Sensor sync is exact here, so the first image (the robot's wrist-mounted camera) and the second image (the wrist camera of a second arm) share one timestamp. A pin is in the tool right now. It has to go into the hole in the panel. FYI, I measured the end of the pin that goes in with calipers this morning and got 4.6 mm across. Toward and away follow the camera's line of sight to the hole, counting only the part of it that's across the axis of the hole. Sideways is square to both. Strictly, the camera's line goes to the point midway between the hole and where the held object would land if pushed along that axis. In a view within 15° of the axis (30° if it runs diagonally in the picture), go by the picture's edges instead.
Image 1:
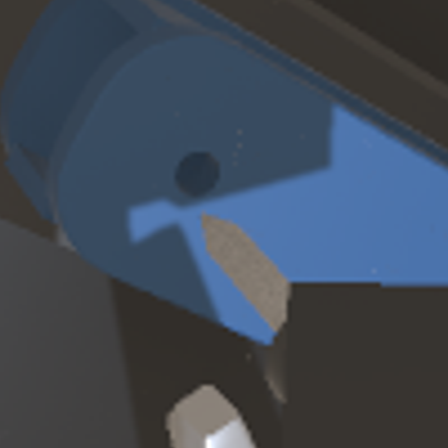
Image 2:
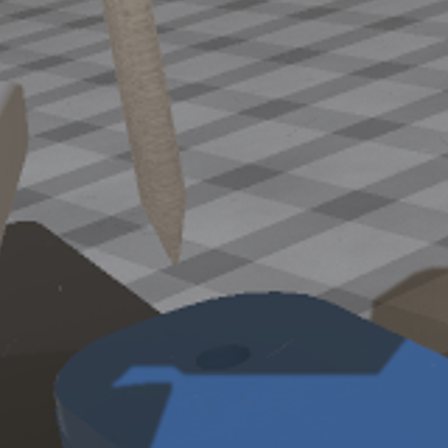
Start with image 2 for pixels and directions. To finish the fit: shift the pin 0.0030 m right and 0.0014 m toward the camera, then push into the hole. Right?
Yes. It's already straight, so go ahead.
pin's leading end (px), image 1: [203, 215]
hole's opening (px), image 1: [197, 174]
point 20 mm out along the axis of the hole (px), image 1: [262, 243]
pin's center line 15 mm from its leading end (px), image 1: [253, 273]
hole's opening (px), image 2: [223, 357]
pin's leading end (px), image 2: [175, 263]
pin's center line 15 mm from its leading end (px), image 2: [148, 119]
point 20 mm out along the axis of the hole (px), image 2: [190, 169]
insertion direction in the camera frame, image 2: [0.13, 0.94, 0.31]
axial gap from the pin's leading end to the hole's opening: 0.0103 m
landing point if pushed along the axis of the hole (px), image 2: [192, 357]
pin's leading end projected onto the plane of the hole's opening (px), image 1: [171, 180]
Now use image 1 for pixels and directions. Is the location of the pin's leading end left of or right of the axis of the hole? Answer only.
left
